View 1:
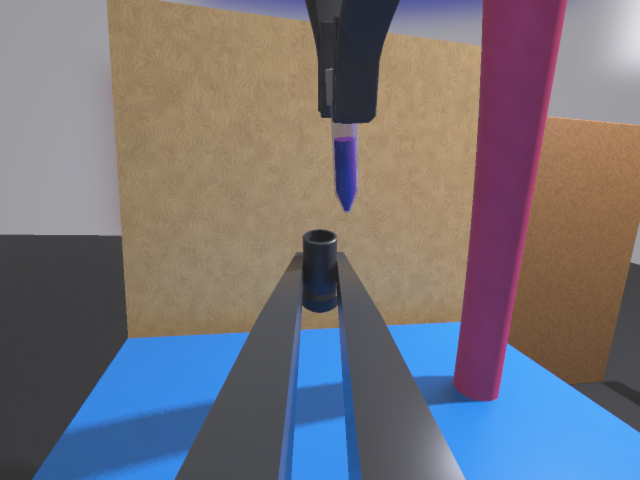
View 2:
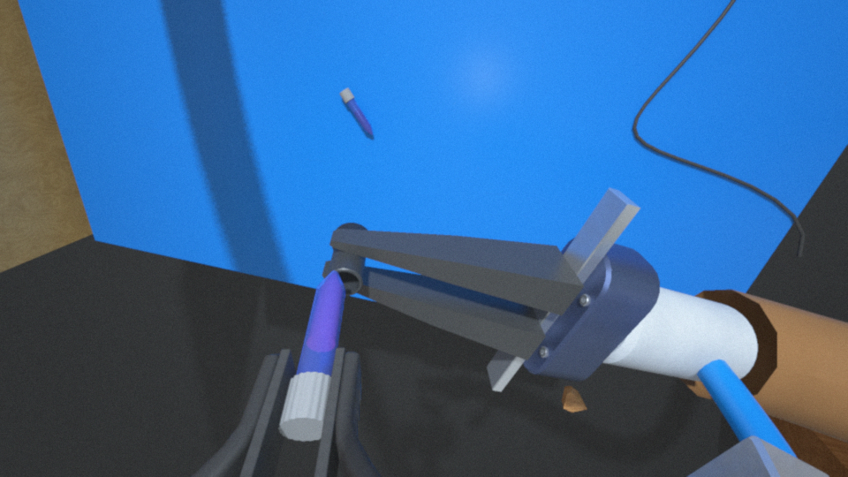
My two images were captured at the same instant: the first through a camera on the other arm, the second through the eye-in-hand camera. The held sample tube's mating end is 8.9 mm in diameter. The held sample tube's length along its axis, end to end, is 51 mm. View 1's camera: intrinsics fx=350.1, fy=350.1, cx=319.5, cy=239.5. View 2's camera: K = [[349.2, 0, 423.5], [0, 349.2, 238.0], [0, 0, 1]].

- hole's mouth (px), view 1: [319, 236]
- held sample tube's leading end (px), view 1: [346, 212]
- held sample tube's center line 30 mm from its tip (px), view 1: [344, 133]
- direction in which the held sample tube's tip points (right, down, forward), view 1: [0.06, 0.88, 0.46]
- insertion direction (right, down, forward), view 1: [0.00, 0.90, 0.44]
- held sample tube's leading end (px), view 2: [334, 273]
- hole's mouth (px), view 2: [344, 283]
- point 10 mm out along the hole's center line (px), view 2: [341, 302]
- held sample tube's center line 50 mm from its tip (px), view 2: [305, 427]
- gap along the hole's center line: 8.1 mm
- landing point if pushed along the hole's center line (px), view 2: [337, 258]
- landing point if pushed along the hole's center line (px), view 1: [346, 231]

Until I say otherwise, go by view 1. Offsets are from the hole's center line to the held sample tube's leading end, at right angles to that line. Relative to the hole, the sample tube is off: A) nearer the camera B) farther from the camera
B

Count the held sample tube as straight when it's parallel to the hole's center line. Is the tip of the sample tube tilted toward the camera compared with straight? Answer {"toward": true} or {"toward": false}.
{"toward": false}

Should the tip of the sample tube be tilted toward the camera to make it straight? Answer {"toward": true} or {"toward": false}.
{"toward": true}

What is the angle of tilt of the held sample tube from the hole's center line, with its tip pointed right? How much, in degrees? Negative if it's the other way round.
+3.7

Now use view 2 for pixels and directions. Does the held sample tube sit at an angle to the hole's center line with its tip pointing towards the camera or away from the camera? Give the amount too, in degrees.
towards, 3.8 degrees

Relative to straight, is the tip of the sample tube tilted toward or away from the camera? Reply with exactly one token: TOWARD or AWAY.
TOWARD
